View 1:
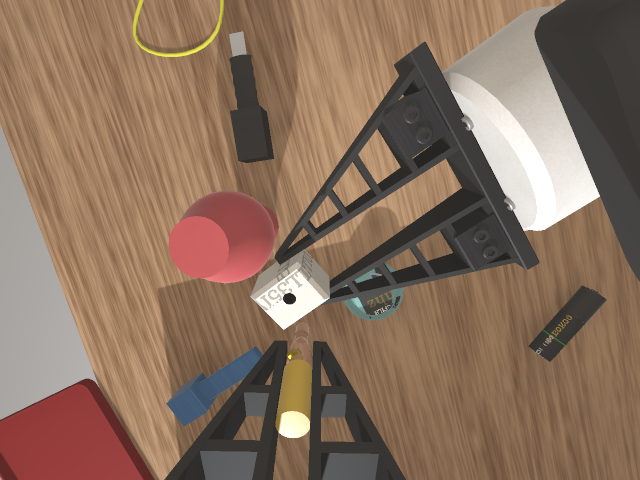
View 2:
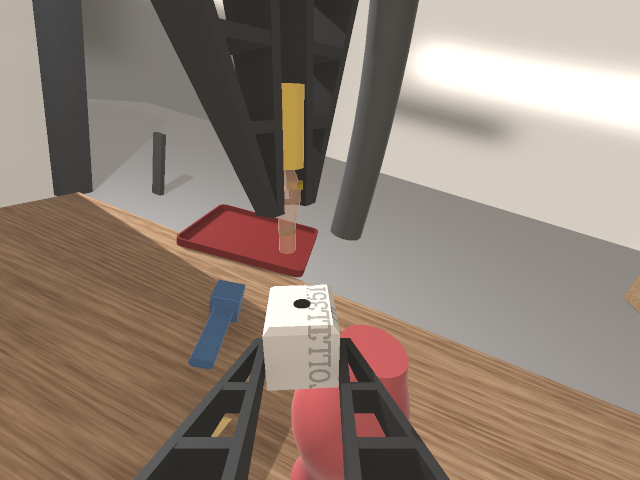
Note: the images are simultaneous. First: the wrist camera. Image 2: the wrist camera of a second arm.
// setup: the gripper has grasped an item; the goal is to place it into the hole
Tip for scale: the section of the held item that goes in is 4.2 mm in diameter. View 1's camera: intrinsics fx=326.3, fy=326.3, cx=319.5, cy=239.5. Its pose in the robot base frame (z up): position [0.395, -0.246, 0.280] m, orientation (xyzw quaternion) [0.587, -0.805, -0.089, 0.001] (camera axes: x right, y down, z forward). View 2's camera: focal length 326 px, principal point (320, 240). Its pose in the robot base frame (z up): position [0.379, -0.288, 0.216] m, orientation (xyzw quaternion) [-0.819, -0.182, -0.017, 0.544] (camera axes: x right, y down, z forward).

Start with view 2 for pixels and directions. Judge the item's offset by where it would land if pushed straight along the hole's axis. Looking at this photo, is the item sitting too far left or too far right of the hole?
It's sitting too far left.
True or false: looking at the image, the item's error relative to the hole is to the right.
False
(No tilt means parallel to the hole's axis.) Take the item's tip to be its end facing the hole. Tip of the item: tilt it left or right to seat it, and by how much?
Right by 1.6°
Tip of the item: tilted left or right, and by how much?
Left by 1.6°
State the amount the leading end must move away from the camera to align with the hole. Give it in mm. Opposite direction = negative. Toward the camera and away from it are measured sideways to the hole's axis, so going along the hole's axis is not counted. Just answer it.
5.2
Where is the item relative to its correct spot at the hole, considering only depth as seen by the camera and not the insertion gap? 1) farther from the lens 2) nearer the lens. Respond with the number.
2
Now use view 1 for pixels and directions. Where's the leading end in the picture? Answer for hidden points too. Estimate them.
(302, 327)
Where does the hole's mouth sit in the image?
(289, 298)
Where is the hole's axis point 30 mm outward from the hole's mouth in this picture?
(280, 350)
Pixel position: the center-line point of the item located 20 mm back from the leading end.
(298, 368)
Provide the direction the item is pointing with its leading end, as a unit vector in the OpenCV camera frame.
[0.01, -0.32, 0.95]
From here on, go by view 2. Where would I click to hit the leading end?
(287, 250)
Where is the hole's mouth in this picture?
(302, 303)
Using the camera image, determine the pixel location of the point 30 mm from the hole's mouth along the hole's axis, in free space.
(299, 203)
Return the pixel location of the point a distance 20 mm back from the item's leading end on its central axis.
(286, 171)
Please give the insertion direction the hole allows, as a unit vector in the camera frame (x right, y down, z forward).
[0.00, 0.93, 0.38]
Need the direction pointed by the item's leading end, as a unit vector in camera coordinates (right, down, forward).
[-0.03, 0.92, 0.40]
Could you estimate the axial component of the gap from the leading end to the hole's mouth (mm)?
19.4
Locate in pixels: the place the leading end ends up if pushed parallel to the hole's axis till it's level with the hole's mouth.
(290, 314)
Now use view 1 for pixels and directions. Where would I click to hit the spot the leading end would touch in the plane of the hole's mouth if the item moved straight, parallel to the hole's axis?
(305, 297)
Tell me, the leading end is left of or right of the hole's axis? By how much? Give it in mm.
6.0 mm right
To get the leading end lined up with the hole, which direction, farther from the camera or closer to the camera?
Farther
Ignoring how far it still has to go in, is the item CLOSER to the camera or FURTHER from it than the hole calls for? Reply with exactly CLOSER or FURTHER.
CLOSER
